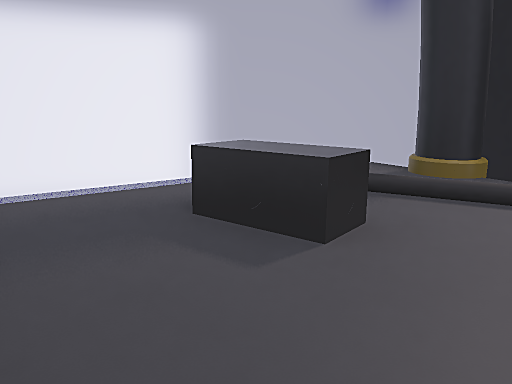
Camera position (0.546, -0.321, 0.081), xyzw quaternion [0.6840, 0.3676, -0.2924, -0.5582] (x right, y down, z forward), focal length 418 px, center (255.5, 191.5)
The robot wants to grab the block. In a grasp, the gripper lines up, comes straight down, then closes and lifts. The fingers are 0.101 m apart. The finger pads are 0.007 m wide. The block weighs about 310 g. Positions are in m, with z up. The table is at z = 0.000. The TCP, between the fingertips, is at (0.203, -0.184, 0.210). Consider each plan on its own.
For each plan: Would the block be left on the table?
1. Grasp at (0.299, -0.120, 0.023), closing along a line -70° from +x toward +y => Yes.
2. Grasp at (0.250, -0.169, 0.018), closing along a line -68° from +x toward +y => Yes.
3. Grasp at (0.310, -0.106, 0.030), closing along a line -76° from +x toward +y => Yes.
